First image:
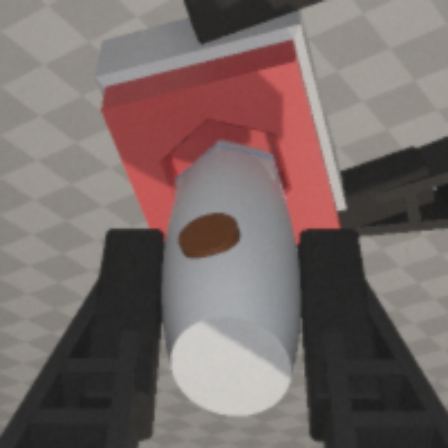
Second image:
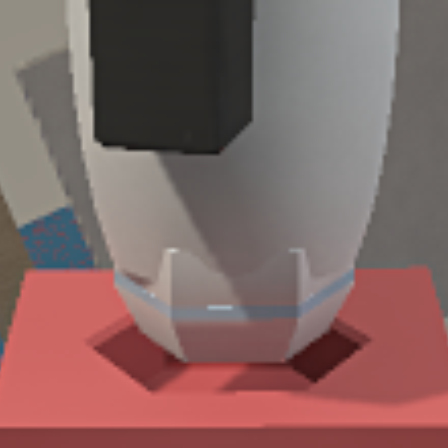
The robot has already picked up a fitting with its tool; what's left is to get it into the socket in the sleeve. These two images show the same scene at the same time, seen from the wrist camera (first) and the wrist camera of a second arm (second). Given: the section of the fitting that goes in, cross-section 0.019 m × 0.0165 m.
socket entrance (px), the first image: [226, 175]
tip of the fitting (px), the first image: [231, 175]
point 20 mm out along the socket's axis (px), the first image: [226, 248]
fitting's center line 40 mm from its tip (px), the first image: [231, 340]
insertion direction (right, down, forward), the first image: [0.02, -0.64, 0.77]
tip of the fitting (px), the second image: [234, 331]
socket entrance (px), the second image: [227, 340]
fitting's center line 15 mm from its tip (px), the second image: [233, 148]
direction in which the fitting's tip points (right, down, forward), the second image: [0.01, 0.88, 0.47]
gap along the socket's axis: 1 mm
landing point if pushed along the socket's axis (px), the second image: [234, 345]
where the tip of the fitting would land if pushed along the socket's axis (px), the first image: [231, 171]
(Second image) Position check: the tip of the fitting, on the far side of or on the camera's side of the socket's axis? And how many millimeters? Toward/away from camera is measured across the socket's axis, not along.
camera's side, 1 mm
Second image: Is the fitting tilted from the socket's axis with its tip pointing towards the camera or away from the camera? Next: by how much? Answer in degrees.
0°
